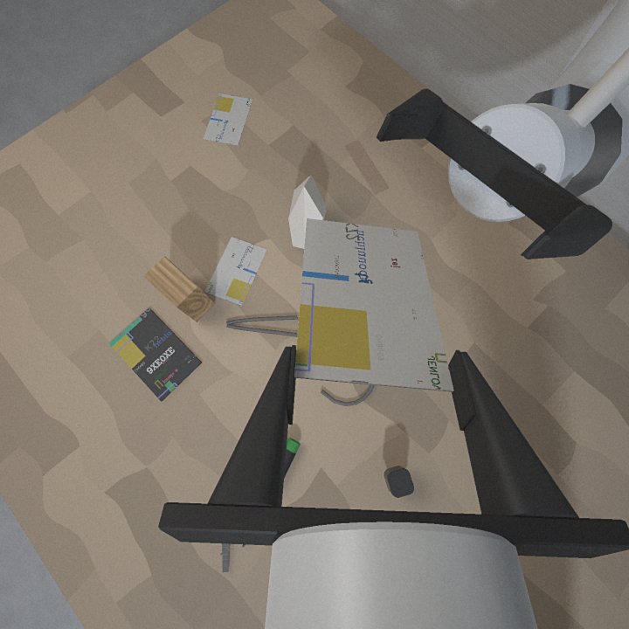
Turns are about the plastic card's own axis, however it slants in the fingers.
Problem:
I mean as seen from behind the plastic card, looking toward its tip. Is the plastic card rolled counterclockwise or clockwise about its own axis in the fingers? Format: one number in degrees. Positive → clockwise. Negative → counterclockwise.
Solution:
+7

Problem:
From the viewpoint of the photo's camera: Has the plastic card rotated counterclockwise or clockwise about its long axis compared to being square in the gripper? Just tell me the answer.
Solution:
clockwise

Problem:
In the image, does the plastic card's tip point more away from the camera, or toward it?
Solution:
away

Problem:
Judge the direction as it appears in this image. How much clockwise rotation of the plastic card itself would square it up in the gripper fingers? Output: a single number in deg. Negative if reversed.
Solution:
-7

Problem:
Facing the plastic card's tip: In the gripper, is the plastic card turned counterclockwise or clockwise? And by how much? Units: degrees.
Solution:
7° counterclockwise
